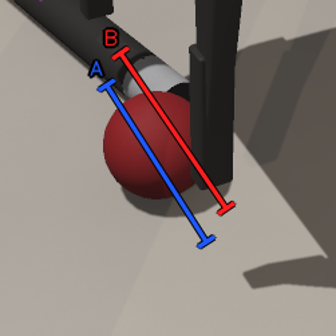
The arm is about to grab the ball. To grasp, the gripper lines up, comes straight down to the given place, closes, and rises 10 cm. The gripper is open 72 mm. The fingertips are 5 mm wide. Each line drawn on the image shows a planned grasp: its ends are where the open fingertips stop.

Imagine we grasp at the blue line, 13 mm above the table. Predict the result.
It's held firmly, and lifts cleanly.
